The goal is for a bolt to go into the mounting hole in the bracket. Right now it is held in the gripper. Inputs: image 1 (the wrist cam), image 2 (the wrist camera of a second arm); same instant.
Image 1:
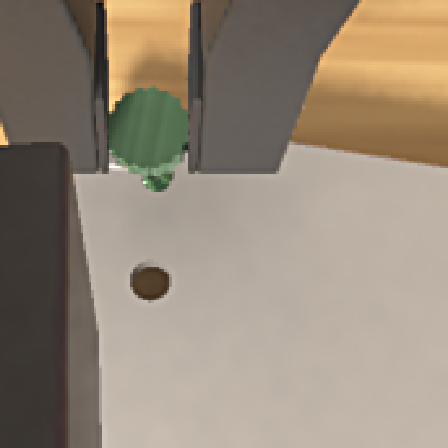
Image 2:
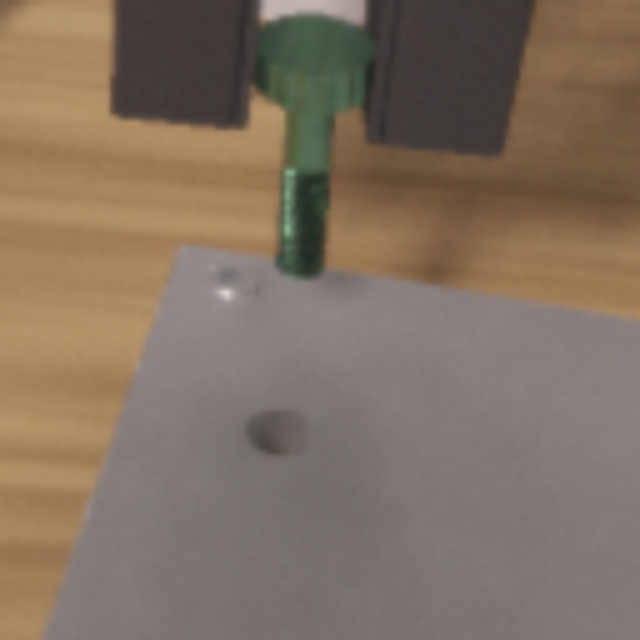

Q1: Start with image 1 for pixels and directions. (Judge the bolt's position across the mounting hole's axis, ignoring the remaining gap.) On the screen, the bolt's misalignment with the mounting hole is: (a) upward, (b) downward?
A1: (a) upward
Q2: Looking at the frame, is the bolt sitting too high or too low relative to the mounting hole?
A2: Too high
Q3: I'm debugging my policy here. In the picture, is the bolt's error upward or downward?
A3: Upward
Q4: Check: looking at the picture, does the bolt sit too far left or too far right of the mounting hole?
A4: Too far right
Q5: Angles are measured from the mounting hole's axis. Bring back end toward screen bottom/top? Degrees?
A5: Toward screen bottom, 2°
